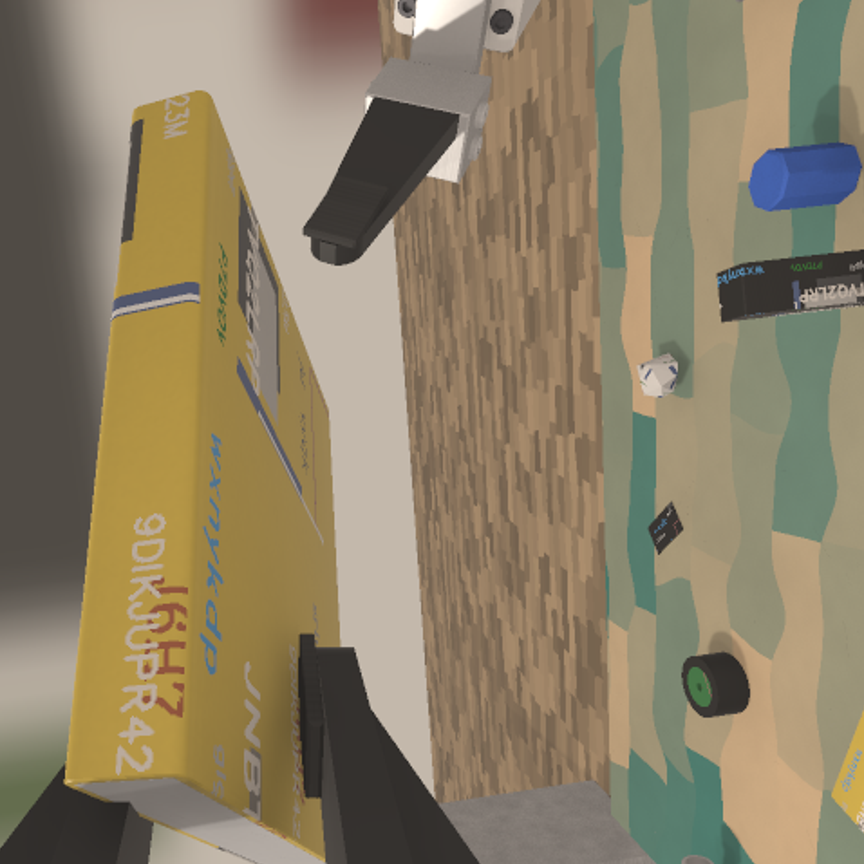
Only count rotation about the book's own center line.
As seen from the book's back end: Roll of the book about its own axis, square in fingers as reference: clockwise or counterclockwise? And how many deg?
Counterclockwise, 16 degrees
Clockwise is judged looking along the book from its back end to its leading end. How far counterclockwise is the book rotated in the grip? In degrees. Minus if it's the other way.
+16
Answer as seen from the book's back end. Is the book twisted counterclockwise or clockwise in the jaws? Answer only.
Counterclockwise
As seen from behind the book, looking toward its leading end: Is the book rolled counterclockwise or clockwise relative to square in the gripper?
Counterclockwise
